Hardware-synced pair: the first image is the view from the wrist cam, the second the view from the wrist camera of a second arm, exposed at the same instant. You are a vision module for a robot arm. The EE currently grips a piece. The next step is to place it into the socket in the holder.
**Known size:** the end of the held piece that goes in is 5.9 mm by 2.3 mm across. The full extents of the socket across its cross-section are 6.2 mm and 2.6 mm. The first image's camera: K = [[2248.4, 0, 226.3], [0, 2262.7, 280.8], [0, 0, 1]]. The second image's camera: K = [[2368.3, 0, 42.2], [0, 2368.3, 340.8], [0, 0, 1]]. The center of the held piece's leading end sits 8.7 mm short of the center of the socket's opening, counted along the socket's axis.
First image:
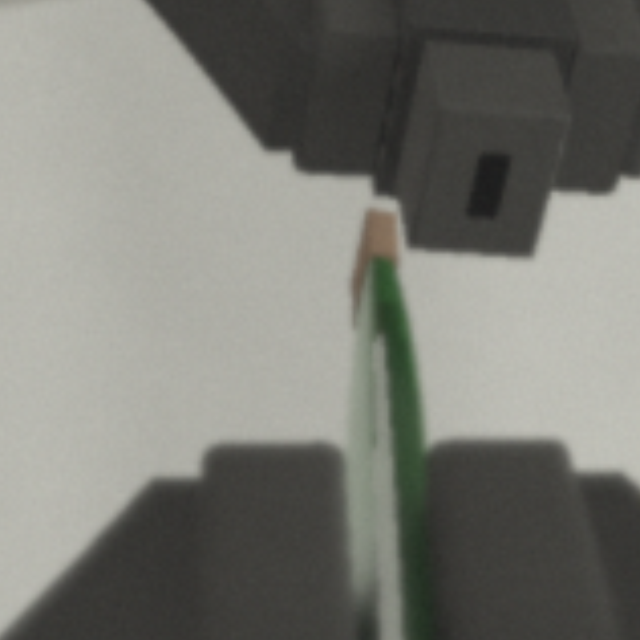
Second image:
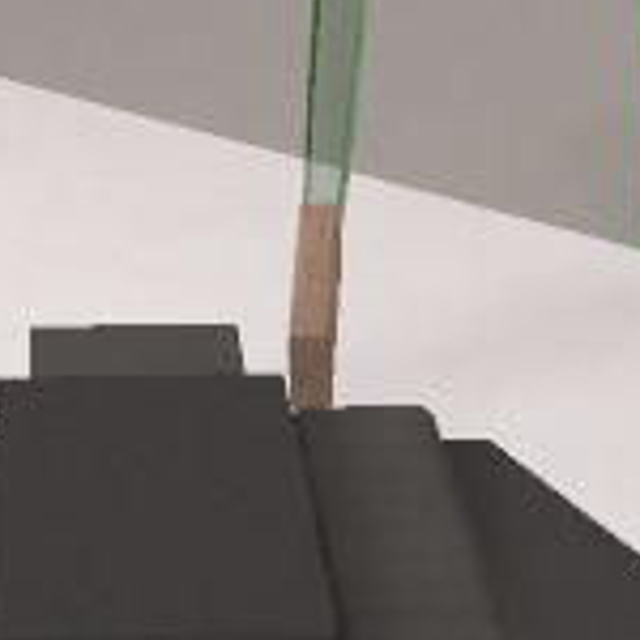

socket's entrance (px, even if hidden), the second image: [133, 444]

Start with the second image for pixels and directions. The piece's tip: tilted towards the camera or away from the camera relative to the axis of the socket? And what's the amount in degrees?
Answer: 18° away
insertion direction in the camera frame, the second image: [0.00, 0.42, -0.91]
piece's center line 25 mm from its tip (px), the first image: [378, 361]
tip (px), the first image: [373, 246]
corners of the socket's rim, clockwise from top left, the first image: [480, 151], [513, 154], [496, 219], [464, 217]

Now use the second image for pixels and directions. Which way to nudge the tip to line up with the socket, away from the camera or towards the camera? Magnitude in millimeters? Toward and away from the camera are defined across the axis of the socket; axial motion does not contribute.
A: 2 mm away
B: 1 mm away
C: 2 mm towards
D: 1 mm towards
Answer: C

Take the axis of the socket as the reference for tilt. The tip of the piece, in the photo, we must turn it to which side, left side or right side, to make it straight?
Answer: right

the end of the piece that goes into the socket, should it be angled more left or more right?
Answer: right
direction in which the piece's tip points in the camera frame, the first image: [0.05, -0.31, 0.95]

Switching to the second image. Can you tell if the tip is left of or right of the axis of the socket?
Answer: right

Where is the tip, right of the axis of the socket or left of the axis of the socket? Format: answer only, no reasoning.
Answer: right
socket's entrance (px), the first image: [488, 186]
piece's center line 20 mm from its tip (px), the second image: [327, 148]
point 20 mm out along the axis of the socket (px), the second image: [123, 291]

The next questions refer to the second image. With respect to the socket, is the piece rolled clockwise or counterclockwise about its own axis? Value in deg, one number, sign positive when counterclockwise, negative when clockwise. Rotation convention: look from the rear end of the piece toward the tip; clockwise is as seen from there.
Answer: -3
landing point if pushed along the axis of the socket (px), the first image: [362, 179]
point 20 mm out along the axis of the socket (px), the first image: [528, 349]
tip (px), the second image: [309, 374]
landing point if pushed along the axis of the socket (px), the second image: [326, 446]

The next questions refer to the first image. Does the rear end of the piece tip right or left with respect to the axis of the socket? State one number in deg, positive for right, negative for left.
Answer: -1

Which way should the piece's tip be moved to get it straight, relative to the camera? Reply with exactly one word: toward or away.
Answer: toward

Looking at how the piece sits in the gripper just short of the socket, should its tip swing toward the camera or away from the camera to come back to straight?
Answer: Its tip should swing 20° toward the camera.
